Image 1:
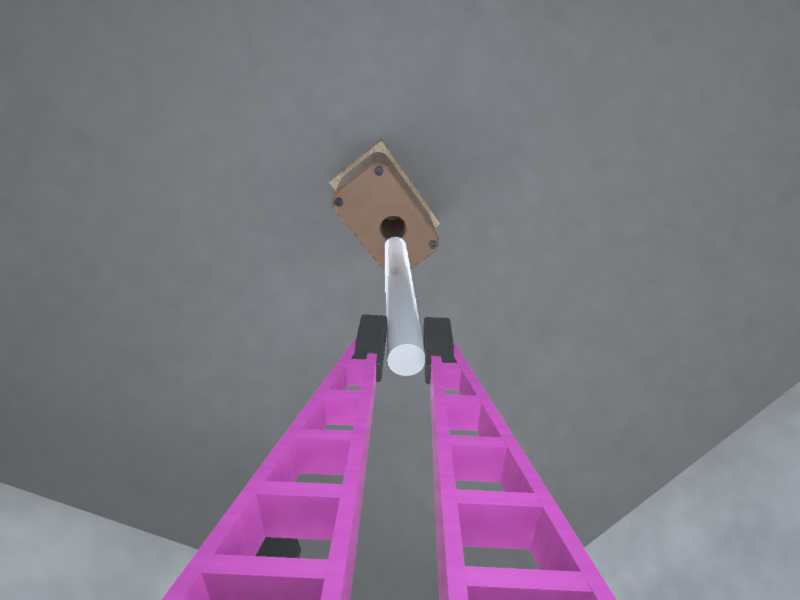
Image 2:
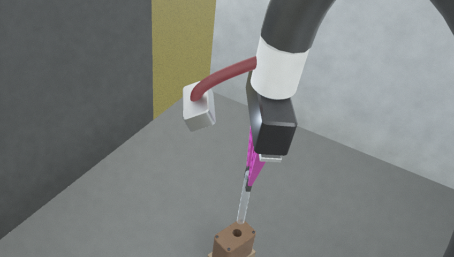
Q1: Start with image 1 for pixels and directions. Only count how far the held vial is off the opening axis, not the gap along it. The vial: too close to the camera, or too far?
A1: Too far
